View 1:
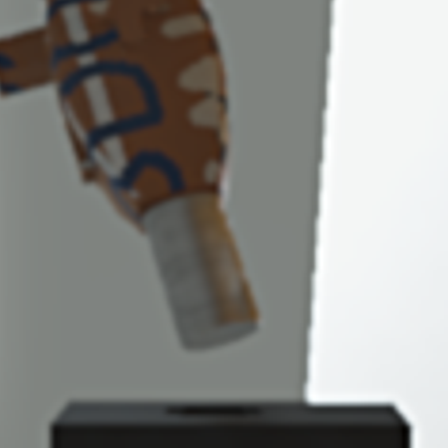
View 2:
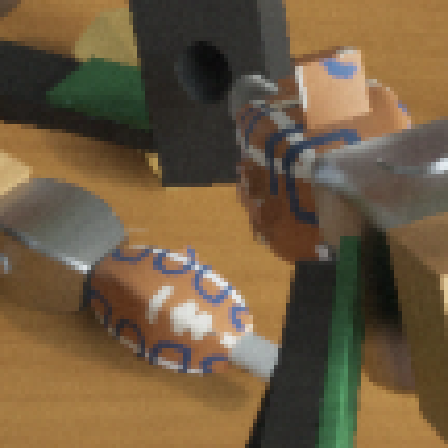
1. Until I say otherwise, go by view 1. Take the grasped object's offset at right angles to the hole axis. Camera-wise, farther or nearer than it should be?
Farther
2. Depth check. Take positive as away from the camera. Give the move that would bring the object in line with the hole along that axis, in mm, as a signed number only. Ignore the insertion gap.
-6.2
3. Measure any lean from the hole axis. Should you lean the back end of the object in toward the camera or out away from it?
toward
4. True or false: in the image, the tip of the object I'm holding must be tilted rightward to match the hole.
False
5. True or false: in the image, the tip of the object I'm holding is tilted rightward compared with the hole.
True
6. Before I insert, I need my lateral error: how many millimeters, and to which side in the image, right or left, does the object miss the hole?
0.8 mm, right
